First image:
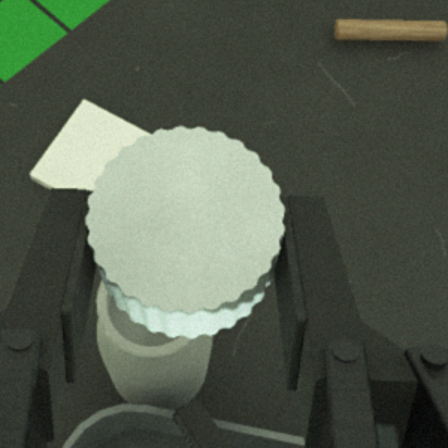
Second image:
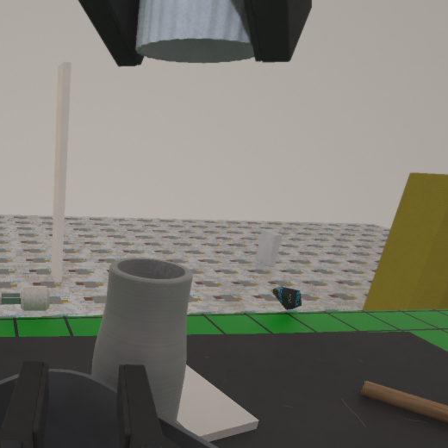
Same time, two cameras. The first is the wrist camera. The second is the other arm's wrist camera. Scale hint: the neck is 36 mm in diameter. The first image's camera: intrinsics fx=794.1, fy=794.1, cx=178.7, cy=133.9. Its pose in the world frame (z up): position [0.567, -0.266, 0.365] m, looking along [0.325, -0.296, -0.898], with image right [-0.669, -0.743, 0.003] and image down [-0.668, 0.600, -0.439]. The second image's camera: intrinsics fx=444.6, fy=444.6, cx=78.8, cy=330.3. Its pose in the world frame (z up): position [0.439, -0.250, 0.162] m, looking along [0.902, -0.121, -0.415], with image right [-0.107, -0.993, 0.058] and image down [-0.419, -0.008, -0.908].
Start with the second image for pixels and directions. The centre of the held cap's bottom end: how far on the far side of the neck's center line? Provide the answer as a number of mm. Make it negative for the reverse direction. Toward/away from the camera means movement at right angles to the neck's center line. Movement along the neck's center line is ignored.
-11.4
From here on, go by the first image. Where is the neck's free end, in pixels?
(151, 300)
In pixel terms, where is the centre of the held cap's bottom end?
(186, 248)
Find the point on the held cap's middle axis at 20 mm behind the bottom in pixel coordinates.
(185, 217)
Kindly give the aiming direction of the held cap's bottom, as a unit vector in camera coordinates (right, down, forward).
[0.03, 0.45, 0.89]
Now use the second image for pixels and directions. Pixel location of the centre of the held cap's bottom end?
(197, 52)
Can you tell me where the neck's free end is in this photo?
(150, 268)
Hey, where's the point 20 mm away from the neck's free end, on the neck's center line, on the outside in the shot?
(156, 221)
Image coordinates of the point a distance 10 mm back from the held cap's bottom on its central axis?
(202, 16)
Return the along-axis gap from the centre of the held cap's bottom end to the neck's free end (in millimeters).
78.7 mm
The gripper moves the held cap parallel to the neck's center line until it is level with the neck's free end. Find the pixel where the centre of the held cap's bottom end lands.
(165, 277)
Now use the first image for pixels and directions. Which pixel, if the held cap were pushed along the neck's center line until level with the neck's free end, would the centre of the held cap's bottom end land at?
(184, 324)
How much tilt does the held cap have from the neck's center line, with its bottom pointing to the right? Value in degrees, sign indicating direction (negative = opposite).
1.6
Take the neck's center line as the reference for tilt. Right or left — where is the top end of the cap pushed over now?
It is pushed over to the left.
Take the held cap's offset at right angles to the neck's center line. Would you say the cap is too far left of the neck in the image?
No
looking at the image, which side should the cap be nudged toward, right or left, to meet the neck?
left
